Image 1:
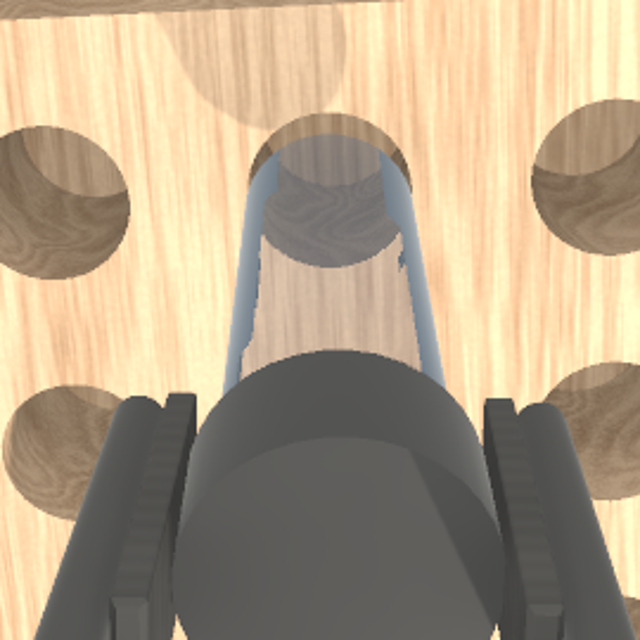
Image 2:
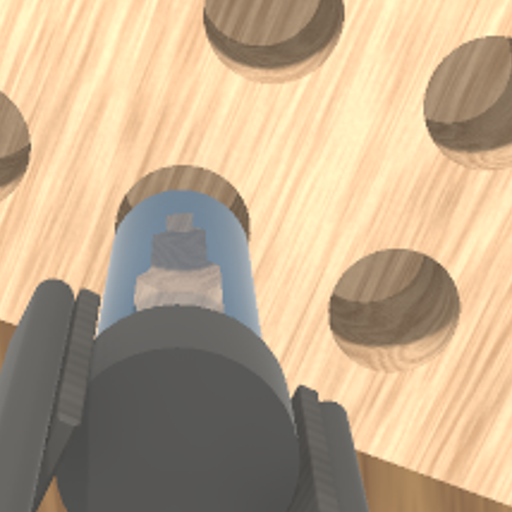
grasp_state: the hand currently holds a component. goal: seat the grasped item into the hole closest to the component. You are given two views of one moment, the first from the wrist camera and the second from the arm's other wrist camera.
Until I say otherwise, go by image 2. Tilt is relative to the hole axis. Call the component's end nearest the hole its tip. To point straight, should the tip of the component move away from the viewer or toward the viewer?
toward
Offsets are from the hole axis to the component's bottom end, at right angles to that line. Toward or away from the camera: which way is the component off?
Away from the camera
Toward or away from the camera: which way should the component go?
Toward the camera
